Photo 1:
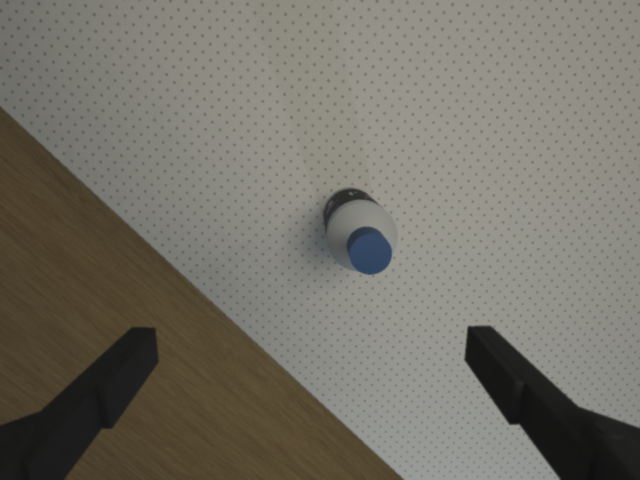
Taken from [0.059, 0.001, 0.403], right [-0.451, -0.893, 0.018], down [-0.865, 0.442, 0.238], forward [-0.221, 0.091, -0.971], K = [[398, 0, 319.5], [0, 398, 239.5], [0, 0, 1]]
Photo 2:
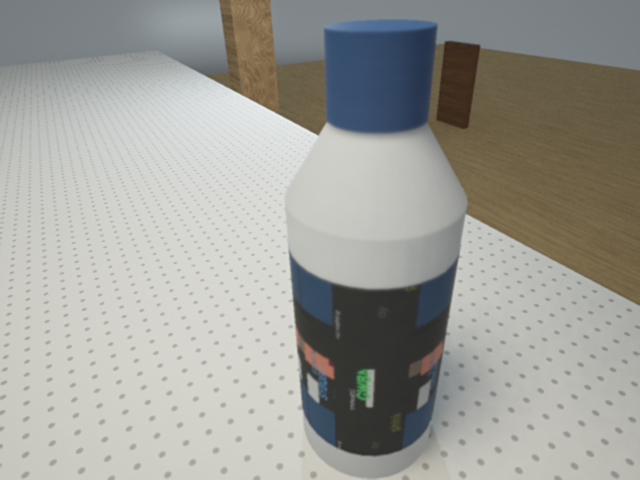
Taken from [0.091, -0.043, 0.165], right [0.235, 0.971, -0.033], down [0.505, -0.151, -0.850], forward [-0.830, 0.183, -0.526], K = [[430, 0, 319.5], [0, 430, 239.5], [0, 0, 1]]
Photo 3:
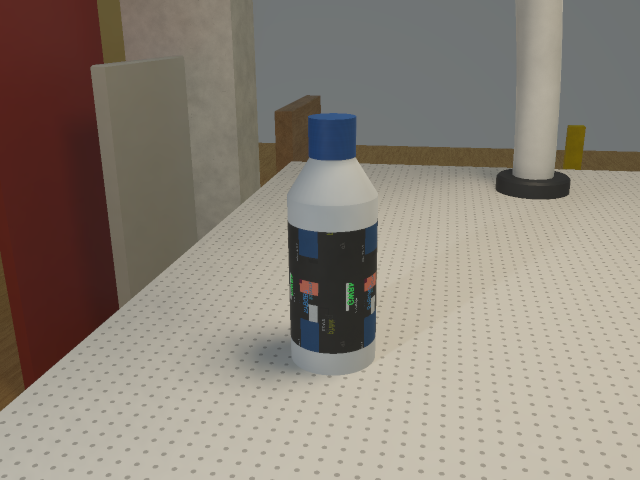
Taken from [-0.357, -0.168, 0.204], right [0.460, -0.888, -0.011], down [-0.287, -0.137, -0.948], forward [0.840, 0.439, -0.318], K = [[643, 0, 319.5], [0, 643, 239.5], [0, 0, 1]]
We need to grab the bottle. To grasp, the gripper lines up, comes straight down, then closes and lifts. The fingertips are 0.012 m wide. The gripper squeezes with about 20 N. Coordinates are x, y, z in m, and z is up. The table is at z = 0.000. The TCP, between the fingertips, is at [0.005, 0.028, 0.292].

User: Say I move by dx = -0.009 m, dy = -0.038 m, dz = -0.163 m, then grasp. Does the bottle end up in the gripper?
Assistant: No

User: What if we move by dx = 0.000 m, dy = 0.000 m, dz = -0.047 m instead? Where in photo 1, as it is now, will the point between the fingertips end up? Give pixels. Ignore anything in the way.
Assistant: [312, 288]

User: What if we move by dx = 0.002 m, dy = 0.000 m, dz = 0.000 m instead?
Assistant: [310, 339]

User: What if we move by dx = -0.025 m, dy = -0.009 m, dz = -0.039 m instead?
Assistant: [358, 336]
